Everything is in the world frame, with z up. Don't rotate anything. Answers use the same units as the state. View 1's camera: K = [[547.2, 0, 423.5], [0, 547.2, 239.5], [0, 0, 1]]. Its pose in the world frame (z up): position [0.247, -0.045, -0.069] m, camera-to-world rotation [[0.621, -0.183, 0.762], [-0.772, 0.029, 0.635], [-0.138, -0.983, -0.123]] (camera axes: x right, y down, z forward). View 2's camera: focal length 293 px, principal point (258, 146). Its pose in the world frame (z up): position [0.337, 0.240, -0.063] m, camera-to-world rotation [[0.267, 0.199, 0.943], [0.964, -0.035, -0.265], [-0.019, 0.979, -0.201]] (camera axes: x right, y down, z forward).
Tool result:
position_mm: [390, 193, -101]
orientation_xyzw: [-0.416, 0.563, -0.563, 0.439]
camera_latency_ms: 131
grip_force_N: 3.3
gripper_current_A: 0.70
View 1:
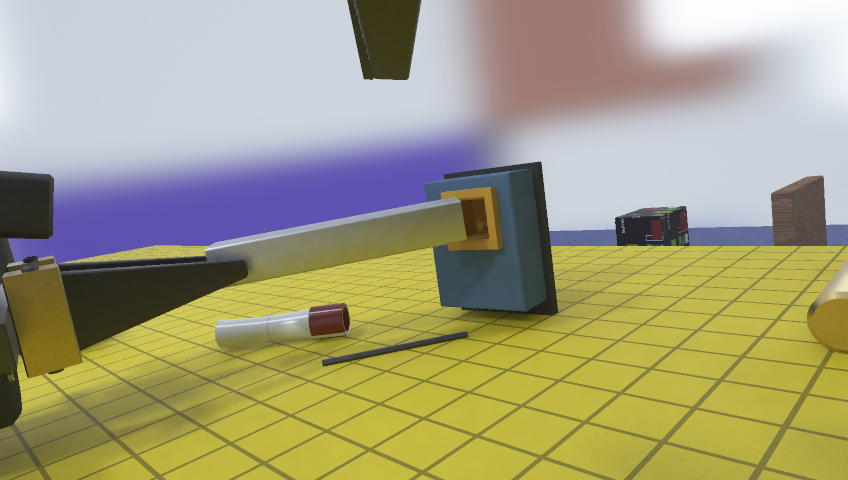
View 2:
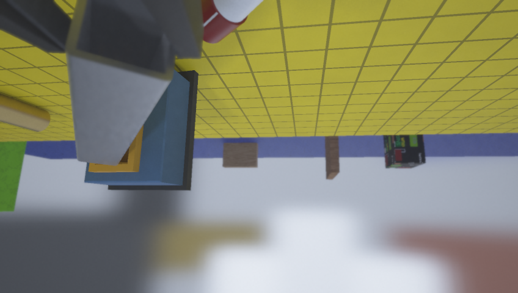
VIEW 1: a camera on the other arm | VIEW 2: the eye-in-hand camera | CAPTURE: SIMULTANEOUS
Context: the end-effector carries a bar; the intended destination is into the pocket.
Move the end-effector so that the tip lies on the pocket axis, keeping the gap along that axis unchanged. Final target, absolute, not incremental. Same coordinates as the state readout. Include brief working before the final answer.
Now at [390, 193, -101]
Move by [0, 1, -2]
x: 390 + 0 = 390
y: 193 + 1 = 194
z: -101 - 2 = -103
=> [390, 194, -103]
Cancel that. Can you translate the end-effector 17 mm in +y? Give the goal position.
[390, 210, -101]
